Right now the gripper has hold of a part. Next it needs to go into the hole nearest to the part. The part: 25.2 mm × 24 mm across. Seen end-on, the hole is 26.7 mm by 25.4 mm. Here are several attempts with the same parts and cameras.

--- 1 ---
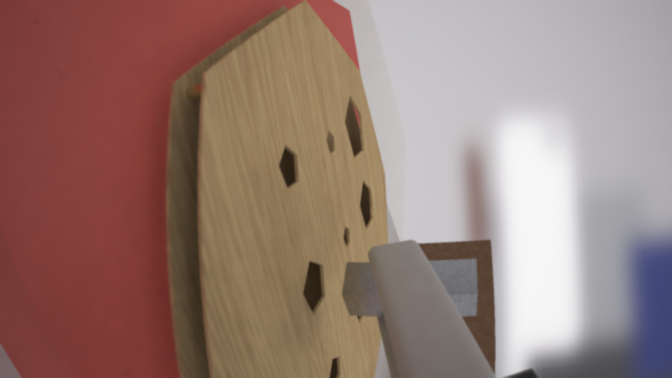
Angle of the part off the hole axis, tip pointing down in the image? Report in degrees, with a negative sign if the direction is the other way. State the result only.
0
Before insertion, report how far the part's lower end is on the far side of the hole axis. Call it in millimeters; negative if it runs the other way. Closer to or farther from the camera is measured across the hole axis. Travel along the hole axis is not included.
0.0
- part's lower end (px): (350,287)

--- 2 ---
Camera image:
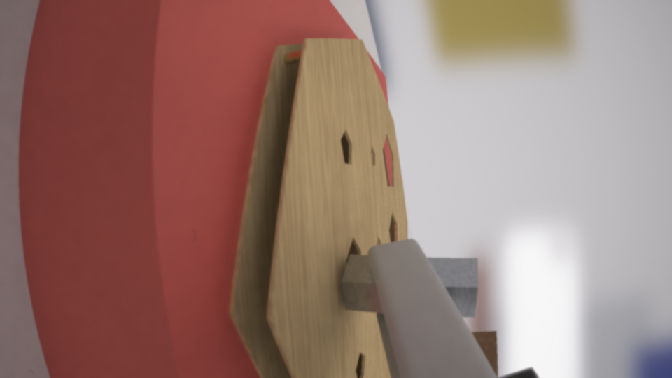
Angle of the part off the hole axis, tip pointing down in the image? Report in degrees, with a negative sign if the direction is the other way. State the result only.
-3
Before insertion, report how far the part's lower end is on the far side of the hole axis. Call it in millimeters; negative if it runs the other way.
-15.2
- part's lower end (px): (350,282)

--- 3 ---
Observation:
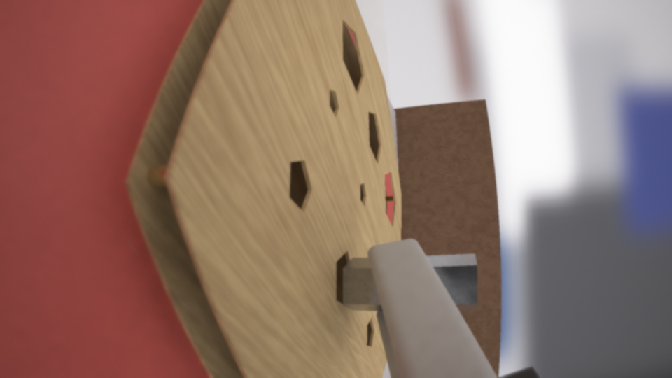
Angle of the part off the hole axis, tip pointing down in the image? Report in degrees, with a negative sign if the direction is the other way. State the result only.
0
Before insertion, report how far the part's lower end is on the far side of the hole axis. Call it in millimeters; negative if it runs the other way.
3.1
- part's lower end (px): (350,284)

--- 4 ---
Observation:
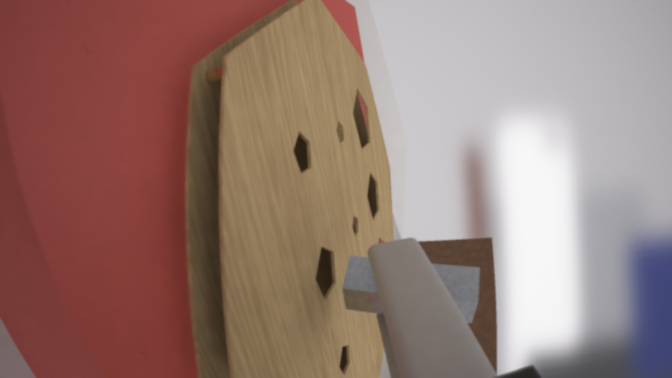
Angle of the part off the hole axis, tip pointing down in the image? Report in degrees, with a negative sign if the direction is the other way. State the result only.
-7
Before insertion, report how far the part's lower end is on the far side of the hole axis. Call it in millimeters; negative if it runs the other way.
-5.1
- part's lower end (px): (350,280)

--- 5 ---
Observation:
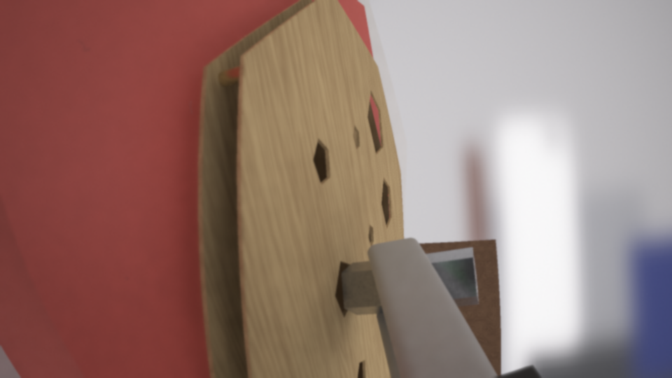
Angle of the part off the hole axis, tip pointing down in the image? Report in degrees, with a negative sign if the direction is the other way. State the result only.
5
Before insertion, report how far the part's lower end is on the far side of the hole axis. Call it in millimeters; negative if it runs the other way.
3.6
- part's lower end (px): (351,289)

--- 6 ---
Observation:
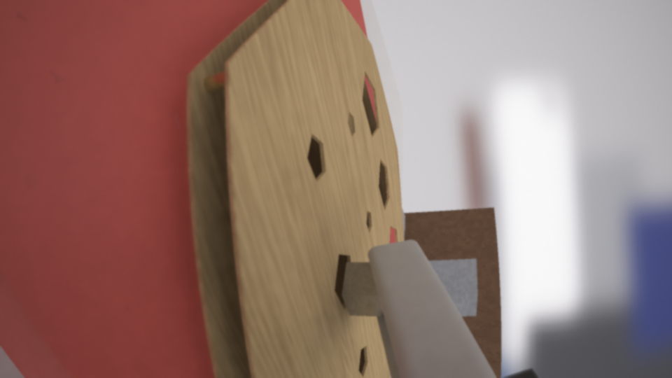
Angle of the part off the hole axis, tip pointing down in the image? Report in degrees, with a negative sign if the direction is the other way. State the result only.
0
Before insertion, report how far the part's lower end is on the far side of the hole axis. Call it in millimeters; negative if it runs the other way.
2.3
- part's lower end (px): (350,287)

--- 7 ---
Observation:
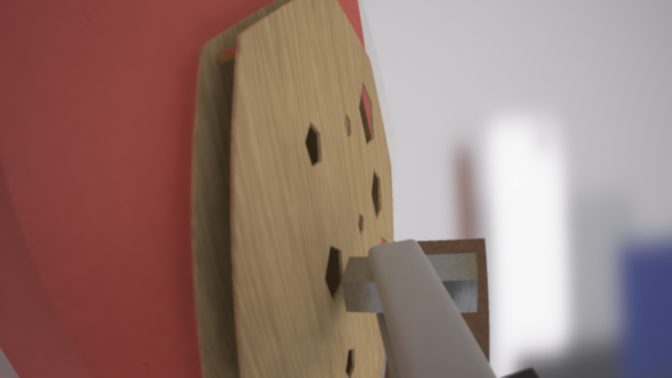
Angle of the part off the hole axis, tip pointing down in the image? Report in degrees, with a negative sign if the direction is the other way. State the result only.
0
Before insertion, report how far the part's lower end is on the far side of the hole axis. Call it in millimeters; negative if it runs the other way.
3.6
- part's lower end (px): (350,285)

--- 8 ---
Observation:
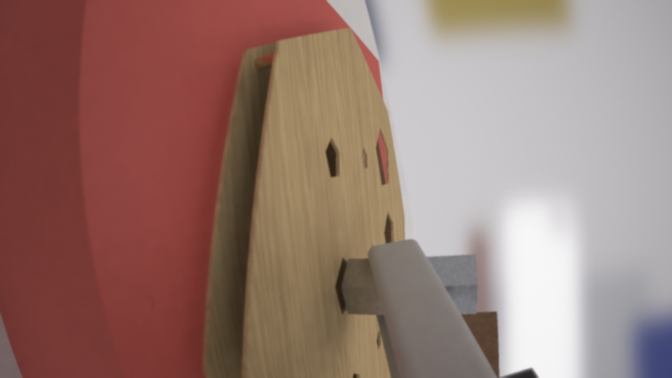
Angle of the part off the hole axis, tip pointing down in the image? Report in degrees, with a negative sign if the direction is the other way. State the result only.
0
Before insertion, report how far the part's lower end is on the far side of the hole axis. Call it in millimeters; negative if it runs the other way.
-0.4
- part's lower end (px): (350,286)
